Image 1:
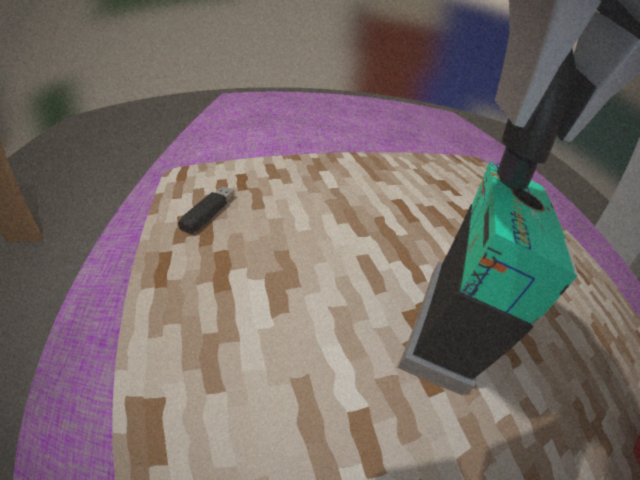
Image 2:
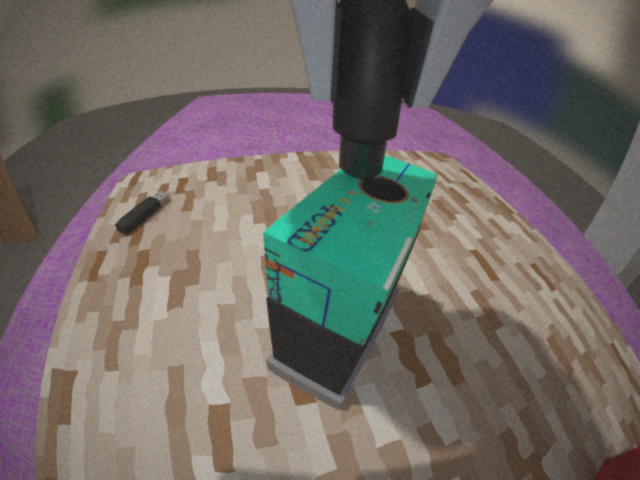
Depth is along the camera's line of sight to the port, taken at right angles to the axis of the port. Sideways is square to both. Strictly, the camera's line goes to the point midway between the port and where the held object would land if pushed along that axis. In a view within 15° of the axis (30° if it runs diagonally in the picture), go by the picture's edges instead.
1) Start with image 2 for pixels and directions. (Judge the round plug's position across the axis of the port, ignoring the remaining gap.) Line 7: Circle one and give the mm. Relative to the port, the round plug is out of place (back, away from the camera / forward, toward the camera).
Back, away from the camera, 4 mm
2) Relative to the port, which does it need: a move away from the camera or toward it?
toward
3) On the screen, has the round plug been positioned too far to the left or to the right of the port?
It has been positioned too far to the left.
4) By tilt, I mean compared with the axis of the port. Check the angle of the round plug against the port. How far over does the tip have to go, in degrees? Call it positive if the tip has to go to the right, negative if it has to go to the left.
-3°
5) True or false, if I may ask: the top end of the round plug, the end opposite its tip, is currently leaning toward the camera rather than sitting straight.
True
